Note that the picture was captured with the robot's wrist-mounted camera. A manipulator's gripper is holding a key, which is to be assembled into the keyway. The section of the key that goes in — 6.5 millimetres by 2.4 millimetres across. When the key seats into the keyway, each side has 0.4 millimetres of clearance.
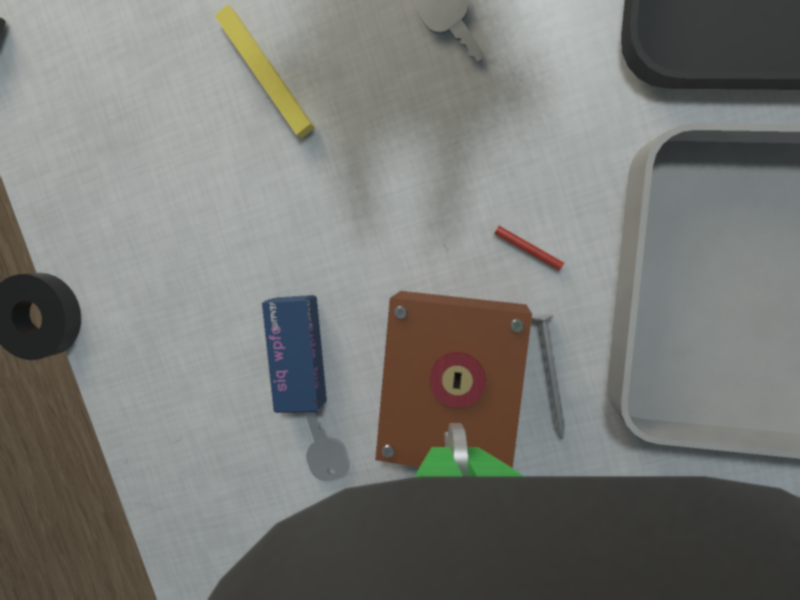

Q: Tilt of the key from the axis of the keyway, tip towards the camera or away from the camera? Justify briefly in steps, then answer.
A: Tip at (447, 435)
30 mm back along its center line: (457, 462)
If it were straight, that would be at (440, 474)
The difference has a component of 14.1 px towards the camera
At about 3.29 px/mm, that's 14.1 / 3.29 = 4.3 mm
Its back end leans asin(4.3 / 30) = 8° that way, so its tip points away from the camera
Final answer: Away
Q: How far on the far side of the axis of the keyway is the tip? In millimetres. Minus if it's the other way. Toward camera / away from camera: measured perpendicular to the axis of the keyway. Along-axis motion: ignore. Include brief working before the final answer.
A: Tip at (447, 435), keyway at (457, 380)
Gap along the axis ≈ 38.4 mm
Pushed straight in, it lands at (454, 401)
Its miss has a component of 21.5 px away from the camera
Scale that way ≈ 2.33 px/mm
Offset = 21.5 / 2.33 = 9.2 mm
Final answer: 9.2
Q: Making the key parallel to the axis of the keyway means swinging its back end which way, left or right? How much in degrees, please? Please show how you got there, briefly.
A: Tip at (447, 435)
30 mm back along its center line: (457, 462)
If it were straight, that would be at (440, 474)
The difference has a component of 14.2 px right
At about 3.51 px/mm, that's 14.2 / 3.51 = 4.0 mm
Its back end leans asin(4.0 / 30) = 8° that way, so its tip points left
Final answer: 8° left
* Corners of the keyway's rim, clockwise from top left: (454, 371), (462, 372), (460, 389), (452, 388)
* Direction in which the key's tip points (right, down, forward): [0.00, 0.00, 1.00]
